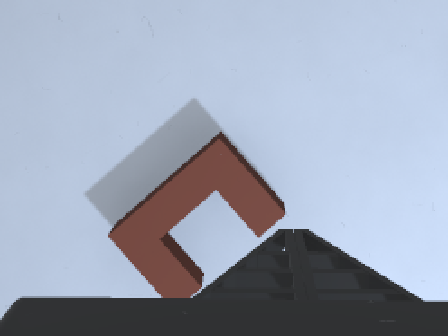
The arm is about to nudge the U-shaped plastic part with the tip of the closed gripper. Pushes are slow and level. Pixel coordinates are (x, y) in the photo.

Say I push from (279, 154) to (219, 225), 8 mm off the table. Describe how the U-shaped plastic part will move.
It slides, and turns clockwise by about 15° (seen from above).
